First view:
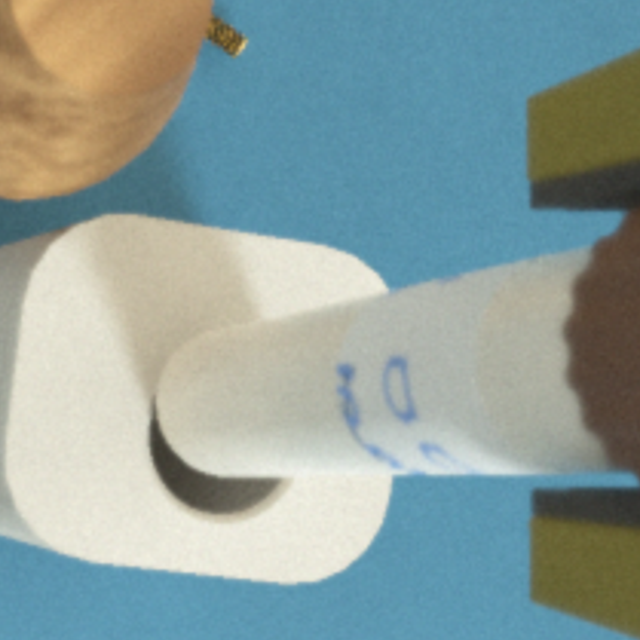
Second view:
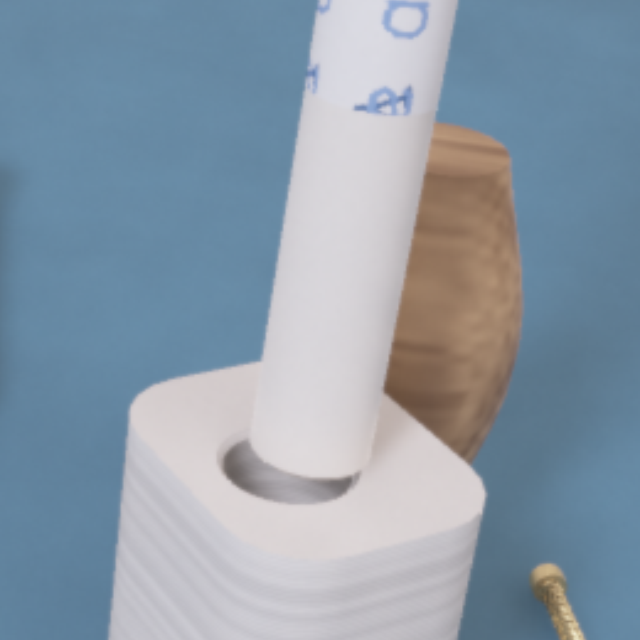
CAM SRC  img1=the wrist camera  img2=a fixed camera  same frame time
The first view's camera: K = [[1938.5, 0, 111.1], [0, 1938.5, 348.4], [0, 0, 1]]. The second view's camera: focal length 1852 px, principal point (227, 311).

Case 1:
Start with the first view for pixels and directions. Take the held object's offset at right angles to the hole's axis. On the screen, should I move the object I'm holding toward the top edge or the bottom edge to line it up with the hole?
bottom

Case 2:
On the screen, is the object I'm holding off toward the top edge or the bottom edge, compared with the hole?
top

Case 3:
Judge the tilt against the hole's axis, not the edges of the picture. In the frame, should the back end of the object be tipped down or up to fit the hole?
down
